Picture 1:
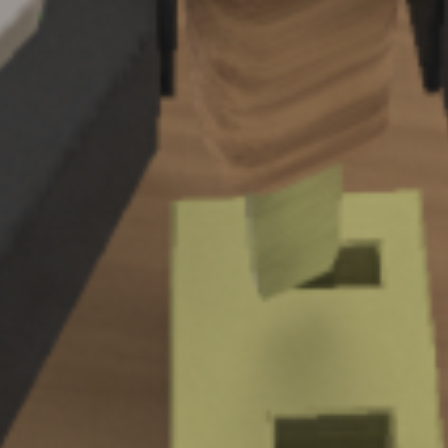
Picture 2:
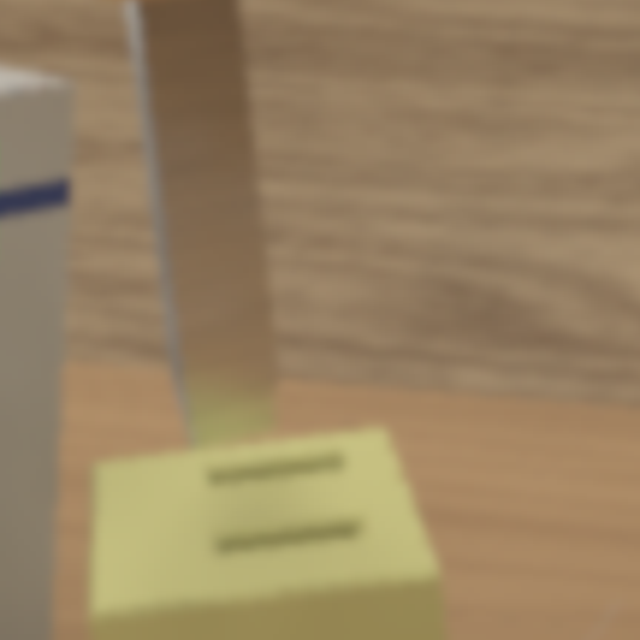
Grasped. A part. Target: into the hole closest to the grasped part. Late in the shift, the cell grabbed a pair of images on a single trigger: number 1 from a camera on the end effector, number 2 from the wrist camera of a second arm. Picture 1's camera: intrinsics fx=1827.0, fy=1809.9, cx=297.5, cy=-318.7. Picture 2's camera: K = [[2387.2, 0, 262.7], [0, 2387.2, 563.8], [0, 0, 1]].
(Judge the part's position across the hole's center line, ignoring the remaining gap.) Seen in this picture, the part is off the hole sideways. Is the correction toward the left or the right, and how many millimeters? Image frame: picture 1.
Toward the right, 4.0 mm

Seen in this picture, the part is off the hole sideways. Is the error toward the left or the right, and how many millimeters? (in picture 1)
Toward the left, 4.0 mm

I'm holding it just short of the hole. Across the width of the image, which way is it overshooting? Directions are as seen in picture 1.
To the left.

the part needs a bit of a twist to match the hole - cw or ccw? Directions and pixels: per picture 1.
cw

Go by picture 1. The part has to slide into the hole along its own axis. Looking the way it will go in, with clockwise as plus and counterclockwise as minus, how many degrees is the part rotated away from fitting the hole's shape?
-24°

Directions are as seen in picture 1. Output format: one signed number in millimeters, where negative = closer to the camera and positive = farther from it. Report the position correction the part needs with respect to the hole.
4.2

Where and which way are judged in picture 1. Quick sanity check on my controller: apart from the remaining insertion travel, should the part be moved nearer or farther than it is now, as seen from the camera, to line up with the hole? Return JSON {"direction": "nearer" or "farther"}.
{"direction": "farther"}

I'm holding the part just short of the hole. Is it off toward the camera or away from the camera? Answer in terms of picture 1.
It's off toward the camera.
